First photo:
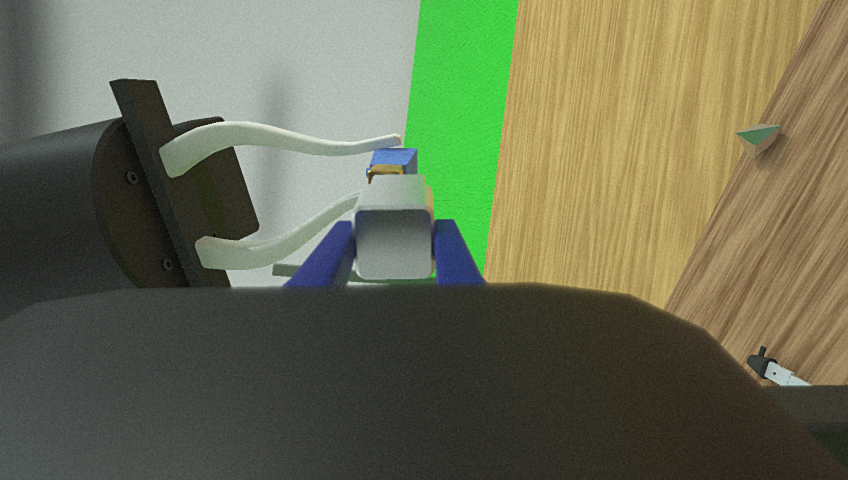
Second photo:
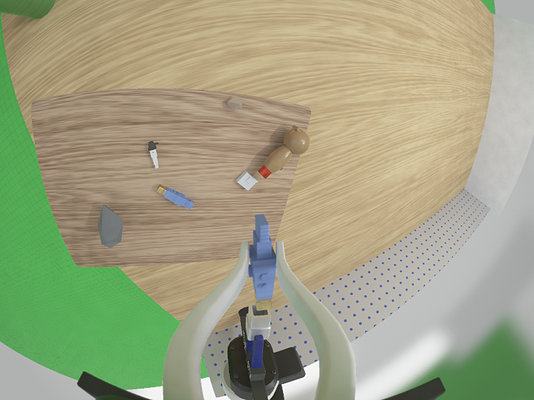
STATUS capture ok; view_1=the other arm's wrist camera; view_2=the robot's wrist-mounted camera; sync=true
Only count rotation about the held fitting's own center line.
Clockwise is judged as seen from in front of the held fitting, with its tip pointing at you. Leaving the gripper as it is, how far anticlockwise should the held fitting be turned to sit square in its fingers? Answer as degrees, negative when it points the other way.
12
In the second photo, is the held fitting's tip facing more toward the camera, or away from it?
Away
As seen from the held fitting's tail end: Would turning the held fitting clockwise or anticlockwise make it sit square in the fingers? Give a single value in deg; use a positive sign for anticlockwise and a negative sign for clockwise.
-12
